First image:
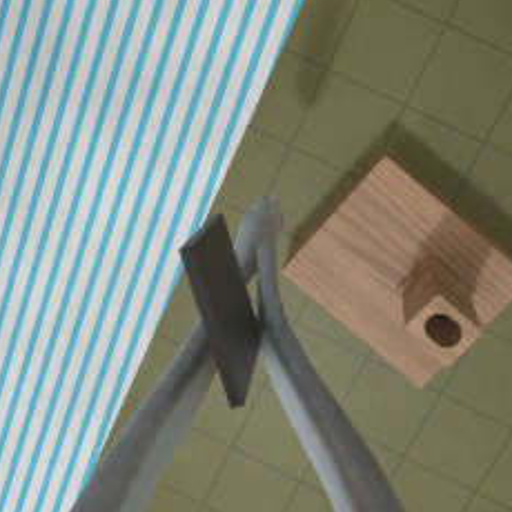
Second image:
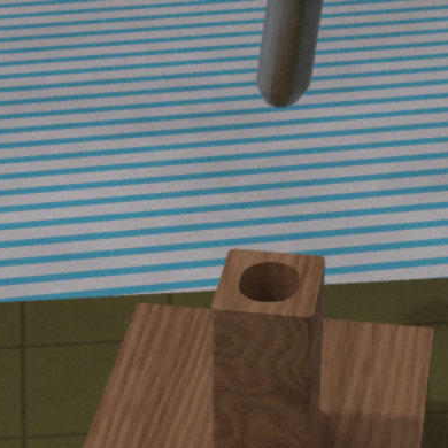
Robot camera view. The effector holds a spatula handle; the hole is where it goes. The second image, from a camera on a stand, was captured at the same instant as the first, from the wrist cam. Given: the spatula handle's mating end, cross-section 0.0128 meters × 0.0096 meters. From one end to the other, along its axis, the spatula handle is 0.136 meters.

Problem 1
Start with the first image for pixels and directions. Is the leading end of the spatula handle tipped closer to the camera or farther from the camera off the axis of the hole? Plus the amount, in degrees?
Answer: Farther, 5.5°
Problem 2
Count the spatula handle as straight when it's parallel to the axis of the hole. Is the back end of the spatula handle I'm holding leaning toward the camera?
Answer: Yes.
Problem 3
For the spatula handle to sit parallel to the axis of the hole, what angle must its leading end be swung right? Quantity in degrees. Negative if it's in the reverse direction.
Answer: 3.4
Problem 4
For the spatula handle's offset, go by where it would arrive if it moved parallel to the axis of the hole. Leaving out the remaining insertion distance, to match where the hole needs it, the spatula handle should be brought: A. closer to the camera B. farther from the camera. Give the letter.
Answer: B
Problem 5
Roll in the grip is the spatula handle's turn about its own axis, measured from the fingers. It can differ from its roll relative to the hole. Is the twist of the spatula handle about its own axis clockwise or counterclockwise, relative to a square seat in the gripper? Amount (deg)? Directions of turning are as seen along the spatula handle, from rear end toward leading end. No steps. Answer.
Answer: Counterclockwise, 18.0°
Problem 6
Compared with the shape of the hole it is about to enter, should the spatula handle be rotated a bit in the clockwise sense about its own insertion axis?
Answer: No
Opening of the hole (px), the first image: [443, 330]
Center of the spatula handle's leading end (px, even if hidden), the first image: [269, 212]
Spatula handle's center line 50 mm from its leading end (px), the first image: [256, 238]
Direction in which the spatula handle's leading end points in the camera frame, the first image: [0.10, -0.13, 0.99]
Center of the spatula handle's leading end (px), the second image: [280, 100]
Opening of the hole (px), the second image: [269, 281]
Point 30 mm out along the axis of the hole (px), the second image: [271, 130]
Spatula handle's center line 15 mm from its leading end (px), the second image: [290, 35]
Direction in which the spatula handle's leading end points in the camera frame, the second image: [-0.11, 0.82, 0.56]
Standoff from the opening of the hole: 0.5 mm
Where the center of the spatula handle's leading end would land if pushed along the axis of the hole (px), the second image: [280, 102]
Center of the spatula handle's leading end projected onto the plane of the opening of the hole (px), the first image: [269, 212]
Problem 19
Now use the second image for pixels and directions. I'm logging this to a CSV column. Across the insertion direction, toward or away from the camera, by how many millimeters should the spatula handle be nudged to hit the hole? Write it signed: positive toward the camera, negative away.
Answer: 73.5
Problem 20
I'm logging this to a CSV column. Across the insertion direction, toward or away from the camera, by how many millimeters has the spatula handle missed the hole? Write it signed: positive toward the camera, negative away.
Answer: -73.5
